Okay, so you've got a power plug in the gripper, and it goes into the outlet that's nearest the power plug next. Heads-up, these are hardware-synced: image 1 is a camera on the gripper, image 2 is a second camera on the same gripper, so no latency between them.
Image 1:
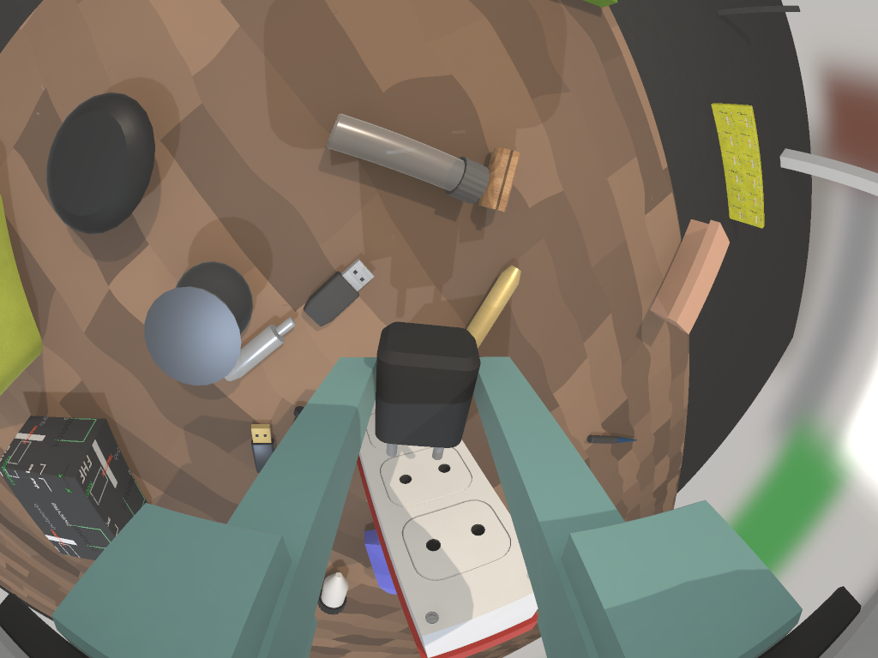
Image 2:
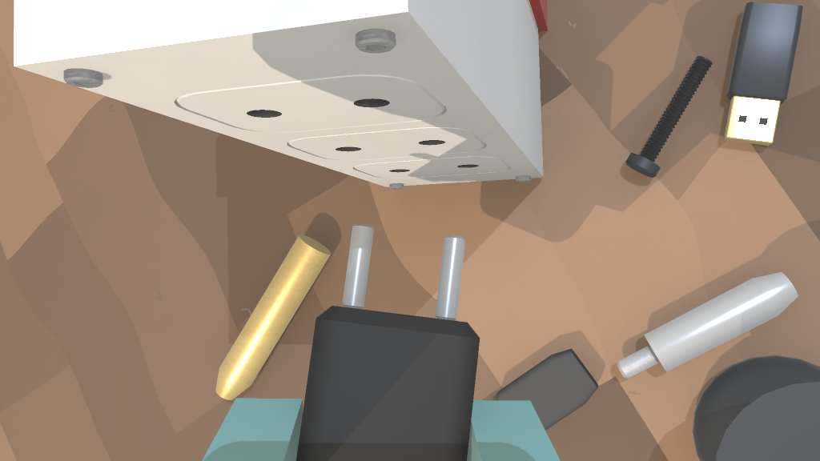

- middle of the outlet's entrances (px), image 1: (425, 473)
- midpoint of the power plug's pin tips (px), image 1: (414, 455)
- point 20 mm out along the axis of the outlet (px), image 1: (423, 443)
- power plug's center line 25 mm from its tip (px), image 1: (420, 413)
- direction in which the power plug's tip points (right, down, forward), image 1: [-0.12, 0.85, 0.51]
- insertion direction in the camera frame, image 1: [0.03, 0.89, 0.45]
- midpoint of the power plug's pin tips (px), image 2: (409, 230)
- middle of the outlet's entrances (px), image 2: (389, 145)
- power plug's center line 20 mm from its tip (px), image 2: (397, 328)
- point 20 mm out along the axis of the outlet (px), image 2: (391, 238)
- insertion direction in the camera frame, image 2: [-0.03, -1.00, 0.05]
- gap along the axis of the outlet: 19 mm
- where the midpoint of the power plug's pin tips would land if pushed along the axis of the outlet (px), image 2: (407, 140)
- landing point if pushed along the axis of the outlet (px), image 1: (417, 483)
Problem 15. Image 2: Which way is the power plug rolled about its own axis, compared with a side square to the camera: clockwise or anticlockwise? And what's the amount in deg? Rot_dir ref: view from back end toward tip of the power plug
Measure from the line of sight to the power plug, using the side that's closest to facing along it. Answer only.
clockwise, 1.4°
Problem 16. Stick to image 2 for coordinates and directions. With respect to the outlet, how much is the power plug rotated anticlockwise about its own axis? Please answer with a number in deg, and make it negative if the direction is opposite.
-18.8
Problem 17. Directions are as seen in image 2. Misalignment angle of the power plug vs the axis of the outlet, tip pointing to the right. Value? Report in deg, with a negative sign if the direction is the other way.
+8.5
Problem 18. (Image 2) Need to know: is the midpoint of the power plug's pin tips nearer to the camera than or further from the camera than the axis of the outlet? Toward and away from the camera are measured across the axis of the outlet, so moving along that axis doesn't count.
nearer
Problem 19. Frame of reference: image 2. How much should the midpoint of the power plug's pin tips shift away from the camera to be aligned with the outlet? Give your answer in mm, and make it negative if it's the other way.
+5
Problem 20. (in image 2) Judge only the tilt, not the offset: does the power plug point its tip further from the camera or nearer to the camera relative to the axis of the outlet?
further
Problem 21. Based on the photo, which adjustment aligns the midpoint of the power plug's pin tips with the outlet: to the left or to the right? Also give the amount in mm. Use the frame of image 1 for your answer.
right, 4 mm
